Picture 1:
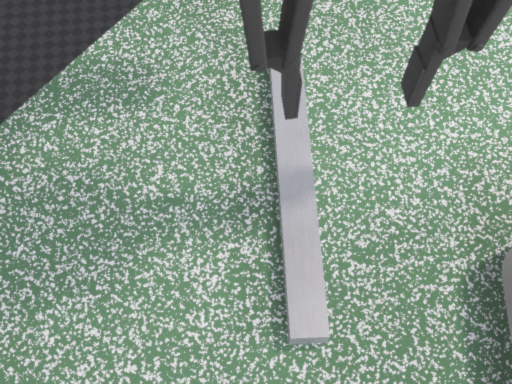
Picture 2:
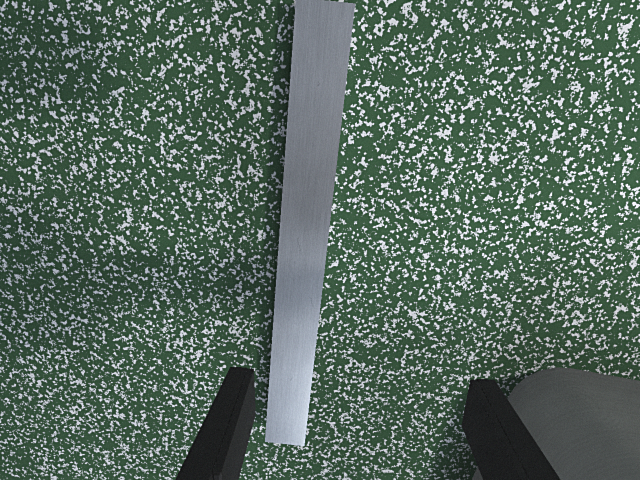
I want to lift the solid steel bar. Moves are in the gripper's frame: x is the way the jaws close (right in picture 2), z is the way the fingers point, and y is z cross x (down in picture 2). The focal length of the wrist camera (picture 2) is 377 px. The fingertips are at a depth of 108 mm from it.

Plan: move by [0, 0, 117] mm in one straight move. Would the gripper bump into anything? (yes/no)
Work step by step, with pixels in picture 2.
Path of the gripper's tip: [359, 396] to [347, 251]
Height above the table: 98 mm to -19 mm
After 82 mm, a finger hits the solid steel bar at [285, 289].
Answer: yes
